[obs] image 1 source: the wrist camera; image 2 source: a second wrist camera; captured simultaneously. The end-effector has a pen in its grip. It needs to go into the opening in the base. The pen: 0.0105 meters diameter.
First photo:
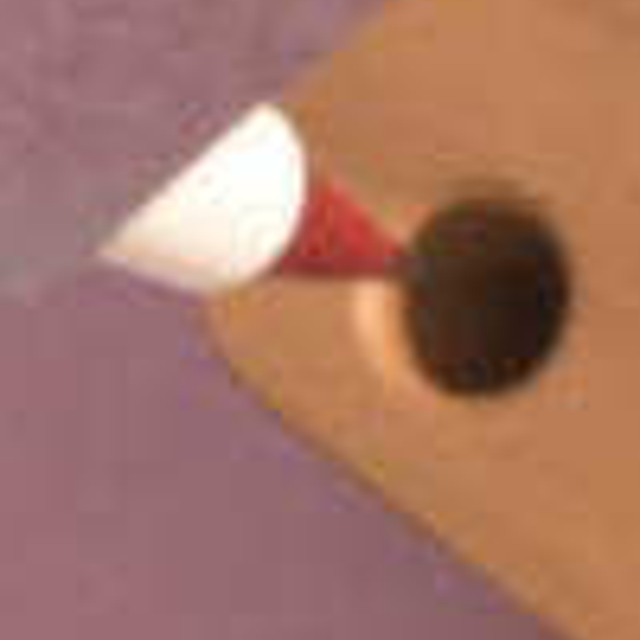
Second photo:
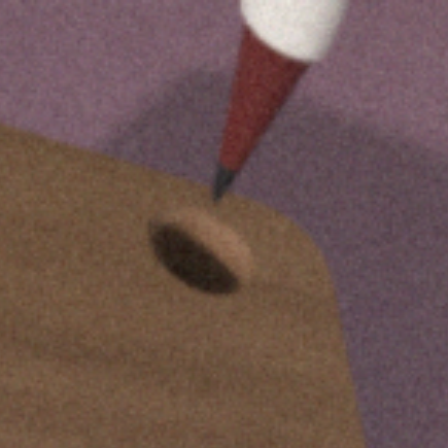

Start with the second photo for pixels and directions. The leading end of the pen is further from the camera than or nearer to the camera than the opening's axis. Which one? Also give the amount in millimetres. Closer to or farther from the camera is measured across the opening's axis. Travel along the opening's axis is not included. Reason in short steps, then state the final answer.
The second photo: leading end at [214, 200], opening at [201, 250]
The first photo: leading end at [418, 274], opening at [463, 294]
Let g be the gap along the axis, d the offset away from the second photo's camera, and s the offset to the right in the second photo
s ≈ -0.9 mm
In the second photo it looks 5.8 mm out along the axis: 0.82 g + 0.58 d = 5.8
In the first photo it looks -0.1 mm across the axis (down is positive): 0.85 d - 0.52 s = -0.1
Solving: g = 7.5 mm, d = -0.7 mm
Answer: Nearer, 0.7 mm
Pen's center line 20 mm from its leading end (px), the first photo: [235, 200]
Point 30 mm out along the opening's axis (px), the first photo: [195, 183]
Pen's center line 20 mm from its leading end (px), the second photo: [277, 43]
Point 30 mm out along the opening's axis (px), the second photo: [295, 23]
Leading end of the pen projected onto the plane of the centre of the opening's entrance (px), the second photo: [194, 249]
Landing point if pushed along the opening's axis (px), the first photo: [477, 299]
